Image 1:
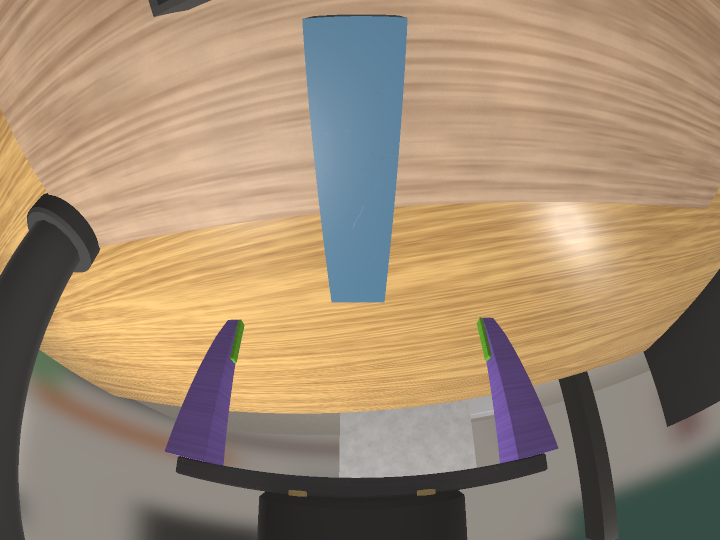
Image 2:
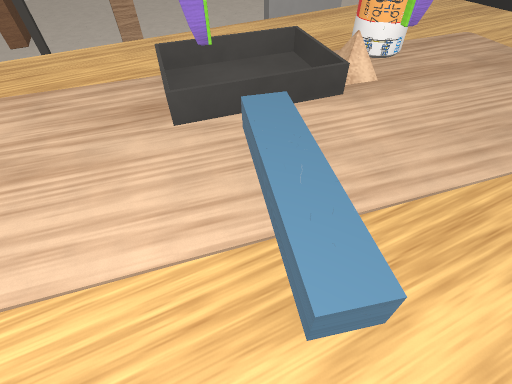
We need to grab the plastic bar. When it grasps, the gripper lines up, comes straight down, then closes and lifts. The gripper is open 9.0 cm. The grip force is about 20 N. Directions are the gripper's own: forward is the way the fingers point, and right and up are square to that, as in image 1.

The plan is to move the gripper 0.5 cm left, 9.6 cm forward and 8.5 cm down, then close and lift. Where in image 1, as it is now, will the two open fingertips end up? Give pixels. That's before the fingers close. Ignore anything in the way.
(297, 272) and (411, 271)

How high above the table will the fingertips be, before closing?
0.8 cm

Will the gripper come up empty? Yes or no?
No
